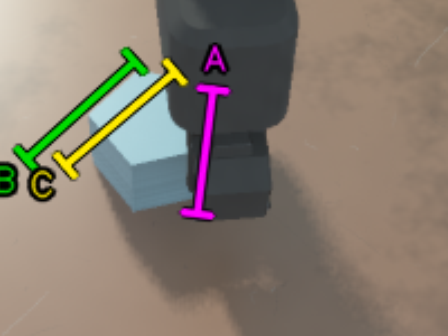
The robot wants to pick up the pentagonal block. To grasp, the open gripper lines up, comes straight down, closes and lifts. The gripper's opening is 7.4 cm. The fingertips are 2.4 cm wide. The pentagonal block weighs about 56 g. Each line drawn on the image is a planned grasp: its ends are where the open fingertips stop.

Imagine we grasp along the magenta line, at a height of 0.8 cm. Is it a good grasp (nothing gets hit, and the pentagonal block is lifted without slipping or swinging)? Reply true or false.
true
